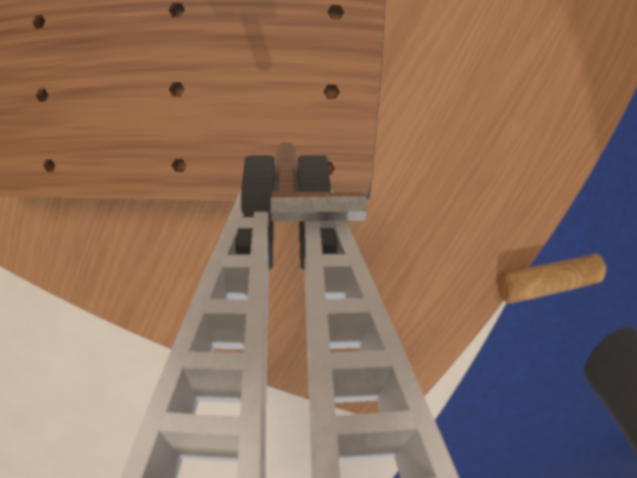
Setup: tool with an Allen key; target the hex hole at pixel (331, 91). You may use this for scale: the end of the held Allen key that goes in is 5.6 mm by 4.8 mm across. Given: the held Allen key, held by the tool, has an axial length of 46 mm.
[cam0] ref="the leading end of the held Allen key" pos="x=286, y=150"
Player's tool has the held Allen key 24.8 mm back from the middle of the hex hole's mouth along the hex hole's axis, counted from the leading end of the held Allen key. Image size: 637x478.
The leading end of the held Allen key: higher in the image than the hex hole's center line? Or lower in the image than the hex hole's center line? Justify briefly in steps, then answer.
Tip at x=286, y=150, hex hole at x=331, y=91
Gap along the axis ≈ 24.8 mm
Pushed straight in, it lands at x=284, y=132
Its miss has a component of 40.4 px down in the image
Scale that way ≈ 2.94 px/mm
Offset = 40.4 / 2.94 = 13.7 mm
=> lower
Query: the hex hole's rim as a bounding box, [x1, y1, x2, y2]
[323, 84, 339, 99]
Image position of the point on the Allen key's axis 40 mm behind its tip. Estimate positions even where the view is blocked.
x=286, y=201
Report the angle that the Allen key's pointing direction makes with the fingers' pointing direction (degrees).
21°
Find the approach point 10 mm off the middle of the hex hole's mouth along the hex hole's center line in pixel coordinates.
x=335, y=95
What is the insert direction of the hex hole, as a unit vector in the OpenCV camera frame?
[-0.04, -0.37, 0.93]
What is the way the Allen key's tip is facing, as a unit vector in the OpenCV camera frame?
[-0.03, -0.37, 0.93]
